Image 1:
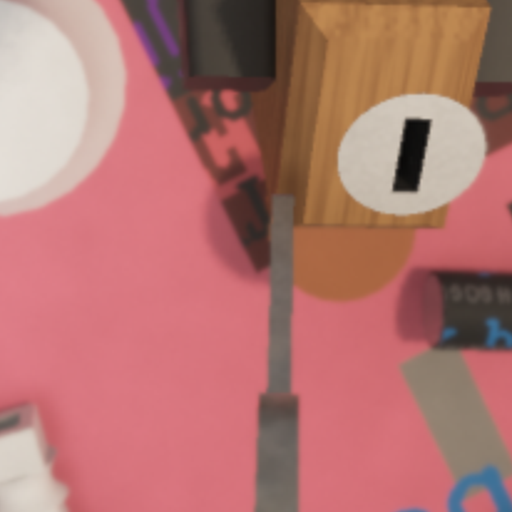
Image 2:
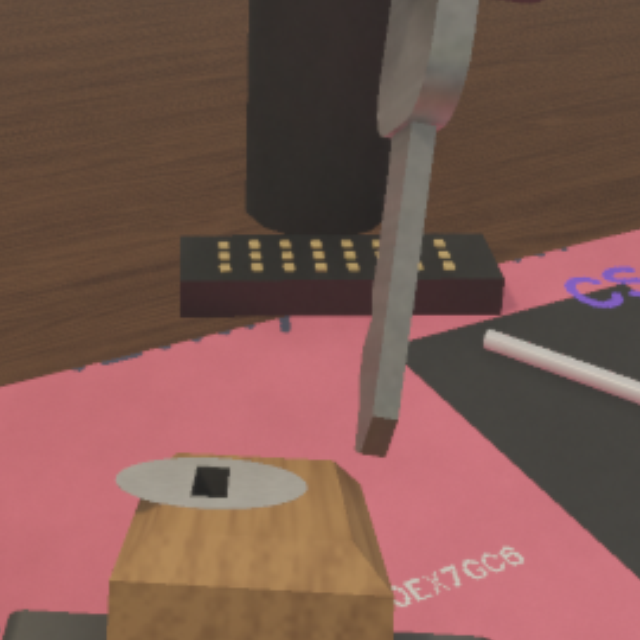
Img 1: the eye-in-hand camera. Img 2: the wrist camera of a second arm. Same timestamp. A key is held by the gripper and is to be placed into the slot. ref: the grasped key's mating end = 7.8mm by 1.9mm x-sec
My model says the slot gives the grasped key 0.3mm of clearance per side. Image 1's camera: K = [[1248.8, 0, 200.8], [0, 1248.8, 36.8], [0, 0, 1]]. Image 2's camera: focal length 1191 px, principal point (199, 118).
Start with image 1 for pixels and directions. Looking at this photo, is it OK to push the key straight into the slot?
Not yet. Swing the key's tail end 9° to the right and 6° nearer to the camera, pivoting on its tip. Roll it 5° clockwise, as seen from its tail end. Shift the key 13 mm to the right. Then slide it straight in.

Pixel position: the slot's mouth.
(411, 155)

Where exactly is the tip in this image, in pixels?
(283, 202)

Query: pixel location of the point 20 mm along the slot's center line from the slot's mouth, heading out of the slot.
(463, 307)

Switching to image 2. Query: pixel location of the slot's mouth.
(211, 481)

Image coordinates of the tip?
(369, 454)

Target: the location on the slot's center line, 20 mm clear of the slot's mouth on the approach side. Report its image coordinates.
(221, 203)

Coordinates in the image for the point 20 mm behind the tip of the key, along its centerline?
(404, 192)

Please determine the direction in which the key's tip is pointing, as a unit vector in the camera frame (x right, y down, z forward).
[-0.16, 0.97, -0.17]

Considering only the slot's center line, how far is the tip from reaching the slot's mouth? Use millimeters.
1 mm

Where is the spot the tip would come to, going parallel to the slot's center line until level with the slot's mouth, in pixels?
(369, 474)

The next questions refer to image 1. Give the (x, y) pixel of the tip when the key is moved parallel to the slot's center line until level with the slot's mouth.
(281, 193)

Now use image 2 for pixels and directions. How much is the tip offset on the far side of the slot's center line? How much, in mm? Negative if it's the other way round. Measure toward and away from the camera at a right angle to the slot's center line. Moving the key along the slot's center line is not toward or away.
5
